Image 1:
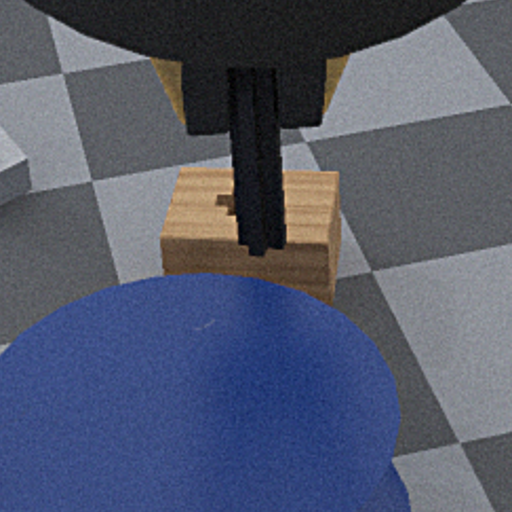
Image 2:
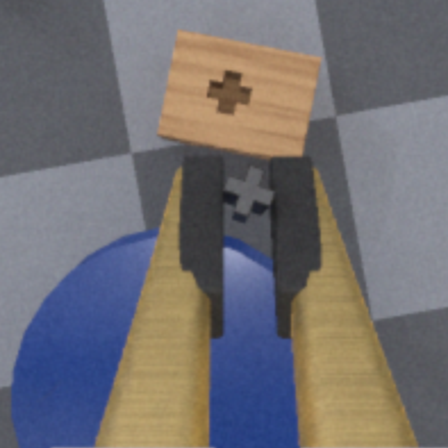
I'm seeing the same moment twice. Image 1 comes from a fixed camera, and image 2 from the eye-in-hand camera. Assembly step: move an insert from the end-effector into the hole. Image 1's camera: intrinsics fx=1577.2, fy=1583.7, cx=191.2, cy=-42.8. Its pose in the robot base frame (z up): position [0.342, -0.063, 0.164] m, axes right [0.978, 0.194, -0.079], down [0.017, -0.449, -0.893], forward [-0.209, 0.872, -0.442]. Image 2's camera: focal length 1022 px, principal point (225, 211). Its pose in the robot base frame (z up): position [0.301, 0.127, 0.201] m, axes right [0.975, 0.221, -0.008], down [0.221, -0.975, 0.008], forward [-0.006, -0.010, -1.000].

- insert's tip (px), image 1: (262, 244)
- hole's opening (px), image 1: (239, 201)
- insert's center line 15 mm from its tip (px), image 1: (256, 158)
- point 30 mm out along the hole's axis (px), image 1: (227, 41)
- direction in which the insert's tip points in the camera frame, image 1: [0.08, 0.91, 0.40]
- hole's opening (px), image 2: (229, 92)
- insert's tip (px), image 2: (244, 203)
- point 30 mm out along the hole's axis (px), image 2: (228, 71)
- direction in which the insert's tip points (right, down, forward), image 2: [0.00, 0.03, 1.00]
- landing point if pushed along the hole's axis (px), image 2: (244, 203)
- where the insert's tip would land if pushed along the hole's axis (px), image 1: (265, 277)
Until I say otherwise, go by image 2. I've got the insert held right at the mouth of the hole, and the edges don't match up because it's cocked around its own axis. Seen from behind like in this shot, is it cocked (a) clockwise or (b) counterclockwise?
a
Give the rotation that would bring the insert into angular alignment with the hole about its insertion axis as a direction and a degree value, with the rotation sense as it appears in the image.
anticlockwise 8.1 deg
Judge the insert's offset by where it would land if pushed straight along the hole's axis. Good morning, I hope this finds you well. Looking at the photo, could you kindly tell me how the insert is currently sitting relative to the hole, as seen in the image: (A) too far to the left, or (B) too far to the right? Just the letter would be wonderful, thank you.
B
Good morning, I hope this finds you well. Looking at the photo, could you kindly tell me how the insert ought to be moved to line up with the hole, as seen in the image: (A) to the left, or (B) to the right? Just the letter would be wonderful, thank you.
A
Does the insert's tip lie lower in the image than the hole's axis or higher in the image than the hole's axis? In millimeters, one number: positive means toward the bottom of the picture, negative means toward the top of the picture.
20.4
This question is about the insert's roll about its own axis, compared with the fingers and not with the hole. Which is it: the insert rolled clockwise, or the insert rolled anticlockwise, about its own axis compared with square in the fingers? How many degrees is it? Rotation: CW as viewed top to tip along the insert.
19.2 degrees clockwise
